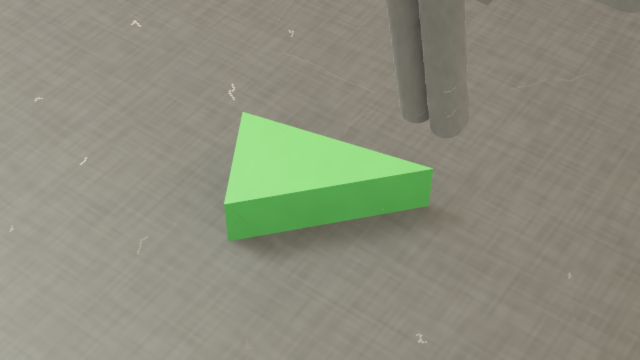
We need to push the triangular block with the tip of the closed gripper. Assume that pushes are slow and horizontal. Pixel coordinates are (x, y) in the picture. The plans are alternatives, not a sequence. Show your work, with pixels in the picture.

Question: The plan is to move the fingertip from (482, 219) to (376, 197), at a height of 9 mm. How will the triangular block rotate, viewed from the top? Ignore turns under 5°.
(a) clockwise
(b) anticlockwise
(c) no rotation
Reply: Center of mass: (300, 179)
The line of the push goes through the center of mass.
The fingertip meets that side 61° from head-on, so it slides along it, and the force ends up right of the center of mass.
That turns it counterclockwise.
Answer: b

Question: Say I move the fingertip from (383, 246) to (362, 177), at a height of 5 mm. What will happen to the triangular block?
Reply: Center of mass: (300, 179)
Looking along the push, its line passes 27 mm right of the center of mass.
Pushing on the right turns it counterclockwise.
Answer: It slides, and turns counterclockwise by about 30° (seen from above).

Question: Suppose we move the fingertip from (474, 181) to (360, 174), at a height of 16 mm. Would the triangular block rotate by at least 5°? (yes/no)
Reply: Center of mass: (300, 179)
The line of the push goes through the center of mass.
That leaves almost no lever to turn it.
Answer: no

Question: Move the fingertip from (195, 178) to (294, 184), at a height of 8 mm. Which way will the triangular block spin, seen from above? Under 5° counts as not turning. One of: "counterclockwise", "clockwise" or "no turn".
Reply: Center of mass: (300, 179)
The line of the push goes through the center of mass.
That leaves almost no lever to turn it.
Answer: no turn

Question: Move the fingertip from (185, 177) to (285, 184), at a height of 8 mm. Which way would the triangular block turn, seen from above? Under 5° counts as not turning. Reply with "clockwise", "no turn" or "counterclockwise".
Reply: Center of mass: (300, 179)
The line of the push goes through the center of mass.
That leaves almost no lever to turn it.
Answer: no turn

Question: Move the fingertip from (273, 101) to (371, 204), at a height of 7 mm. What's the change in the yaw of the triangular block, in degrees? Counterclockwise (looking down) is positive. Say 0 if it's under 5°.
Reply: Center of mass: (300, 179)
Looking along the push, its line passes 19 mm left of the center of mass.
Pushing on the left turns it clockwise.
Answer: -26
